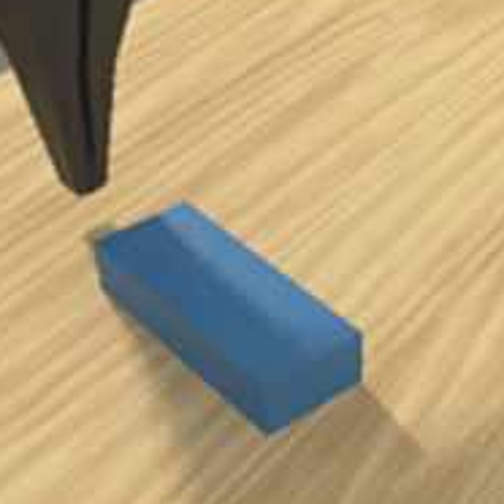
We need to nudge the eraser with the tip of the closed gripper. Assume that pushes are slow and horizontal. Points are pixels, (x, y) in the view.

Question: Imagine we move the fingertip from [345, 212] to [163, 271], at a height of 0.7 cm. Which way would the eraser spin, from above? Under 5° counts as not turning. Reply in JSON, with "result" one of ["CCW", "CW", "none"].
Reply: {"result": "CCW"}
